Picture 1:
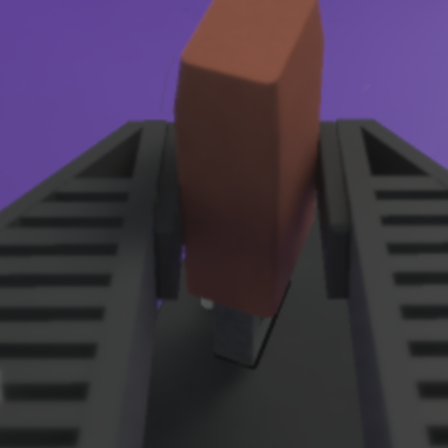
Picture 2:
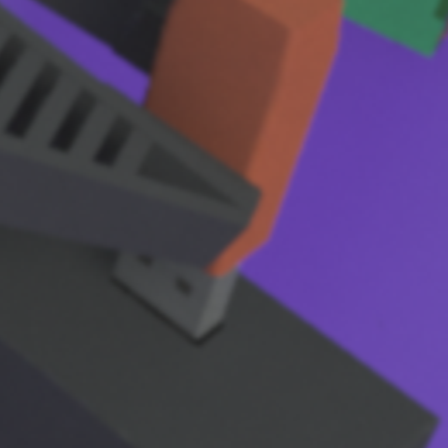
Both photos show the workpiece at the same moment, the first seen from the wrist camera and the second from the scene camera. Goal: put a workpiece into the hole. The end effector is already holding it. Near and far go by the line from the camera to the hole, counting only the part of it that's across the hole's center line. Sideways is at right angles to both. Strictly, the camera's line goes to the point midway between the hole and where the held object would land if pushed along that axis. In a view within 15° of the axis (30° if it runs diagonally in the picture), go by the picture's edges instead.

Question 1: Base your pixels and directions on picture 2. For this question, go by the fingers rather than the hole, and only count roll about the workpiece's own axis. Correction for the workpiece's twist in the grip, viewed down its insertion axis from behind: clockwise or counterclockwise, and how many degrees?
Counterclockwise 20°

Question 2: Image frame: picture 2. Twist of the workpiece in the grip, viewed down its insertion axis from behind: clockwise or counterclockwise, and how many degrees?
Clockwise 20°
